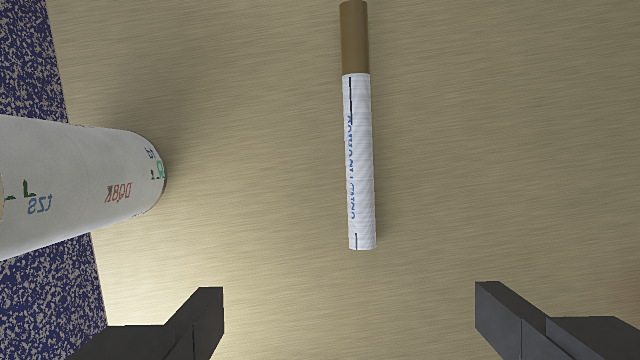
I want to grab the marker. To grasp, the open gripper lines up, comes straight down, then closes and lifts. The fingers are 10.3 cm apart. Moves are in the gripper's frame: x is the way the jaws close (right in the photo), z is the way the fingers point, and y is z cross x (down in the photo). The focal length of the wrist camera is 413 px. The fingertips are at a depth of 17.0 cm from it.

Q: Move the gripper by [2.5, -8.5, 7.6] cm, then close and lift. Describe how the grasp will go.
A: It's held firmly, and lifts cleanly.

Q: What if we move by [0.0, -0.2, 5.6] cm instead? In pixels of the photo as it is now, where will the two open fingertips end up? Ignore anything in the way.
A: [247, 268] and [436, 264]

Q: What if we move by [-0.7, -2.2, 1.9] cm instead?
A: [216, 246] and [444, 241]

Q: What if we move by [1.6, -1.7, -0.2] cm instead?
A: [259, 268] and [515, 263]

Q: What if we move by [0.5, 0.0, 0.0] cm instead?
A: [235, 309] and [486, 304]

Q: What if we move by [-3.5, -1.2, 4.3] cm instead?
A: [173, 257] and [374, 253]

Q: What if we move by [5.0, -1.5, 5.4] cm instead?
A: [339, 243] and [531, 239]

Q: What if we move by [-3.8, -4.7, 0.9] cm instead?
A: [136, 195] and [377, 190]
